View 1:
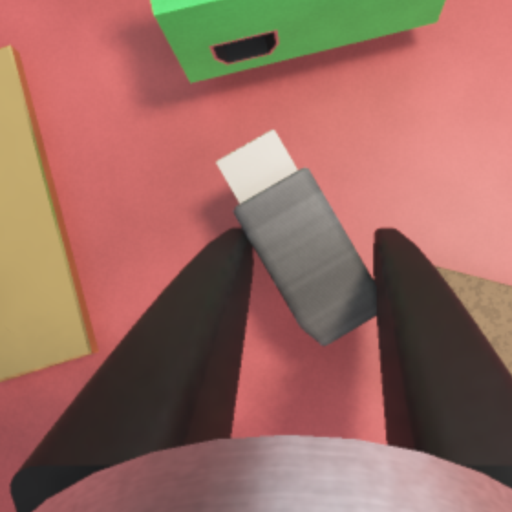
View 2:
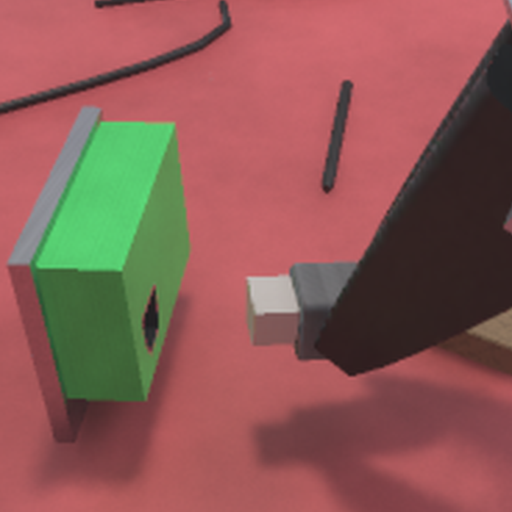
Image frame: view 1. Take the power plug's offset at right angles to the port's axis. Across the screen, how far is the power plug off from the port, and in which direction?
5.6 mm to the left
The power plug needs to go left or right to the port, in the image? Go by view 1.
Right
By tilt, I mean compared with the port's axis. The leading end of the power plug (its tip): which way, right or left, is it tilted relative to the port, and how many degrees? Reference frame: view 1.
Left, 16°
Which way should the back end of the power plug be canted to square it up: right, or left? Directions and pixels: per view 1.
It should be canted left.
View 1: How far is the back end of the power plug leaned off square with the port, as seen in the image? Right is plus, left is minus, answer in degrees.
16°
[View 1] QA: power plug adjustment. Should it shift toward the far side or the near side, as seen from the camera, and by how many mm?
Far side, 7.5 mm
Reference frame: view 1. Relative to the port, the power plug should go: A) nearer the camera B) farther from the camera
B
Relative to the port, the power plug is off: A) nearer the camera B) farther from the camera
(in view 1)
A
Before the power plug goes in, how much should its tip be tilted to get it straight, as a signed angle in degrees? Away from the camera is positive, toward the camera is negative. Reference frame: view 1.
+6°
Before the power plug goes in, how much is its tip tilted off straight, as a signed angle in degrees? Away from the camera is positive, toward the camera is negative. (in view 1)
-6°
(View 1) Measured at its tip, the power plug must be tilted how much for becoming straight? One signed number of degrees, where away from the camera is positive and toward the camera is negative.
+6°
